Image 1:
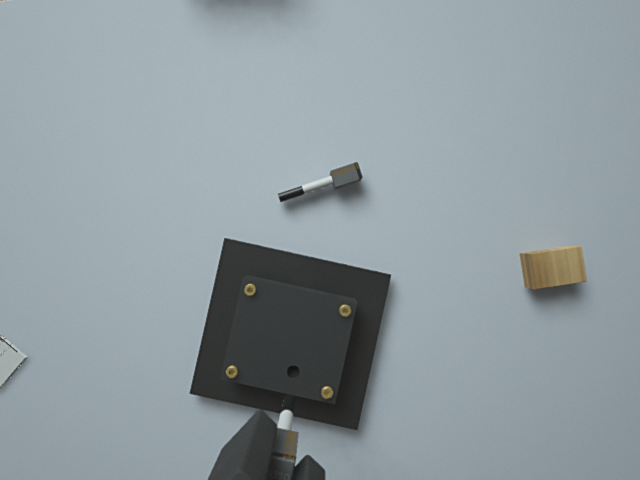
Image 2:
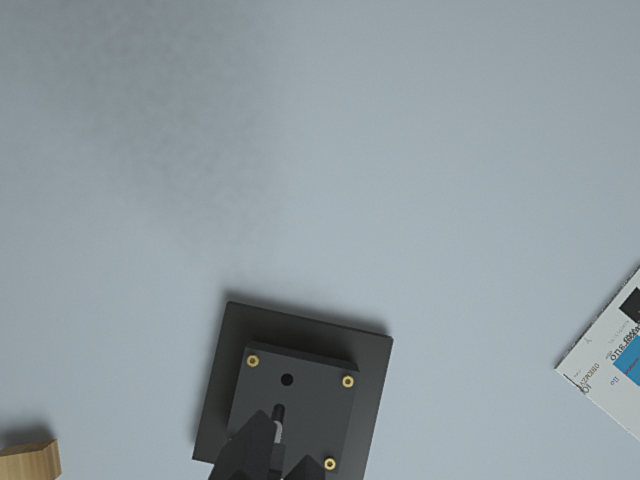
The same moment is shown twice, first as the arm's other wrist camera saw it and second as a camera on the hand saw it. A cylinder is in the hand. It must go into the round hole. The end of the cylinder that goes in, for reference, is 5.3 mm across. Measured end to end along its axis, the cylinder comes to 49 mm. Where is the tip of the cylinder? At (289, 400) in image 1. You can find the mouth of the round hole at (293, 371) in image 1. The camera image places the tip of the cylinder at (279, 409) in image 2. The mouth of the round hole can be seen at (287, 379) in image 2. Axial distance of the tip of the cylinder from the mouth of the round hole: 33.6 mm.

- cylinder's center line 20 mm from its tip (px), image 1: (285, 423)
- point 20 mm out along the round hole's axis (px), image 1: (290, 387)
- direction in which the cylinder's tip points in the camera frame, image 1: [-0.01, 0.01, 1.00]
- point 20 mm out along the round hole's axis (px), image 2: (283, 396)
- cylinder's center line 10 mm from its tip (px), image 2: (276, 421)
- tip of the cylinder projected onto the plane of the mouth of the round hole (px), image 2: (285, 379)
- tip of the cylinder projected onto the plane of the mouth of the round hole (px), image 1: (294, 371)
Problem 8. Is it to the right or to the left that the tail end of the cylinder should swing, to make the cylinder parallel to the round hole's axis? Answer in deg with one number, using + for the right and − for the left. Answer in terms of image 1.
0
